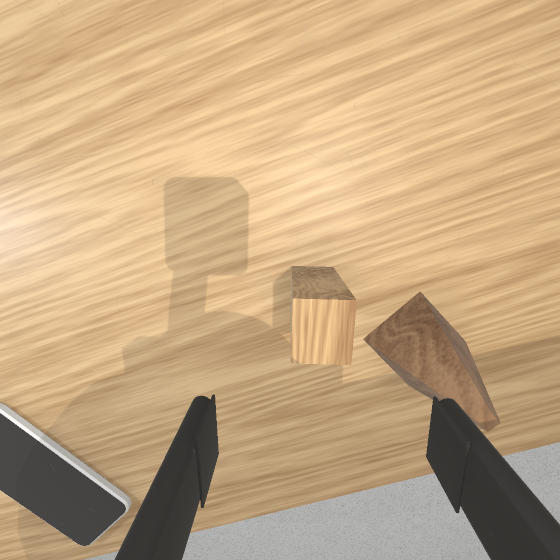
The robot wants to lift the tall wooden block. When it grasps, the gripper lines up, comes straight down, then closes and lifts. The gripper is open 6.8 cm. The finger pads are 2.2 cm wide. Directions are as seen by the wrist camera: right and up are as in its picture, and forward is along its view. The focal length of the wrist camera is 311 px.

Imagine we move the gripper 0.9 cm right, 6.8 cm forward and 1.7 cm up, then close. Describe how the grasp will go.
It's held firmly, and lifts cleanly.

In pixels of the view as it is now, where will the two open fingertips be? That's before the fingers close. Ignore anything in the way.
(259, 335) and (385, 335)

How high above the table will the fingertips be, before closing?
8.3 cm

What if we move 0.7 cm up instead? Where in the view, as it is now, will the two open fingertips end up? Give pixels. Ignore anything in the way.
(217, 403) and (429, 405)

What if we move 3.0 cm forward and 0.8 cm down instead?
(231, 410) and (394, 412)

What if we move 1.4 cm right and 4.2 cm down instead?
(261, 553) and (475, 558)
